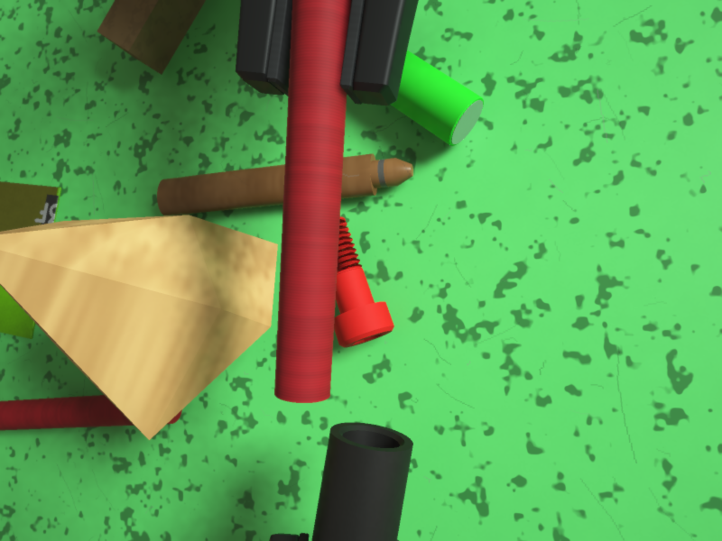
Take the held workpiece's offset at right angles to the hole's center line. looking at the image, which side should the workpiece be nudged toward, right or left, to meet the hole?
right
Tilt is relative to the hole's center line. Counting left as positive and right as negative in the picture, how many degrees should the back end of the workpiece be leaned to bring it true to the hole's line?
-6.1°
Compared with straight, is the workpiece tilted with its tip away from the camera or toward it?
It's tilted with its tip away from the camera.
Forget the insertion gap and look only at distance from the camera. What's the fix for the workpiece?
Move it away from the camera.
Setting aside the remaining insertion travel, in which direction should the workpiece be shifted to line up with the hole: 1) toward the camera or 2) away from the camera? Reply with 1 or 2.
2
